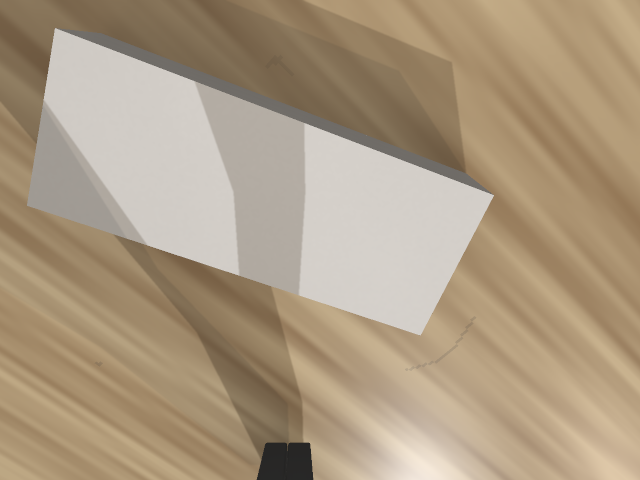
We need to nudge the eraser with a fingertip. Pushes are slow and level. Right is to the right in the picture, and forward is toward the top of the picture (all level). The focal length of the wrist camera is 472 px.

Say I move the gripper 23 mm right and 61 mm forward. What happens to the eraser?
It slides, and turns counterclockwise by about 45° (seen from above).

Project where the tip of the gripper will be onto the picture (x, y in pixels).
[430, 175]

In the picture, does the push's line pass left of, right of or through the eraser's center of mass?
Right of it
